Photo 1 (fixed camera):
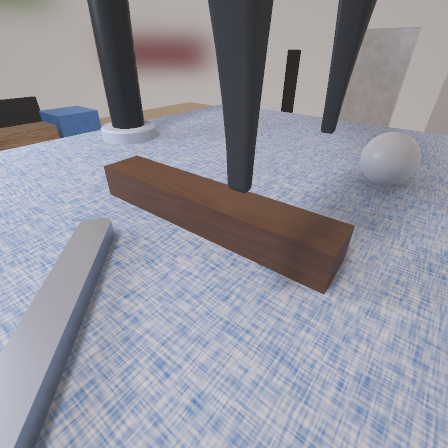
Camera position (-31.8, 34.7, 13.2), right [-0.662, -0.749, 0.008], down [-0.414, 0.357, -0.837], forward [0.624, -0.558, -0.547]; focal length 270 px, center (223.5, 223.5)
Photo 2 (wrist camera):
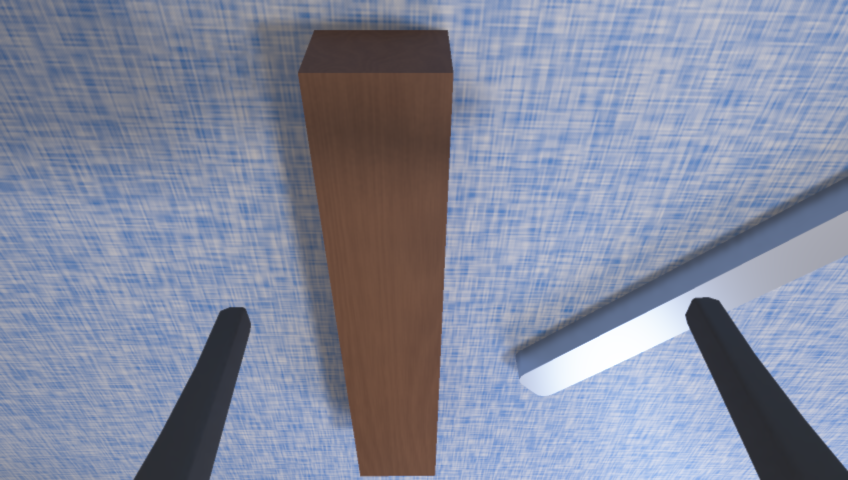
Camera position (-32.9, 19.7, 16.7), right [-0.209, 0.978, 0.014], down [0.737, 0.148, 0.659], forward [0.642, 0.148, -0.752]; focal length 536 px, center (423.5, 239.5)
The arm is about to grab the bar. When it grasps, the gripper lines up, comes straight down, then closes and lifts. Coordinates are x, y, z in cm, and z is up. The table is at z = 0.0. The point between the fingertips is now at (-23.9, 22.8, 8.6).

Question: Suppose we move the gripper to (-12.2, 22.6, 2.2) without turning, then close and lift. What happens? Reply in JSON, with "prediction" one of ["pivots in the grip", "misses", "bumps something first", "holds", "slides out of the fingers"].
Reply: {"prediction": "holds"}
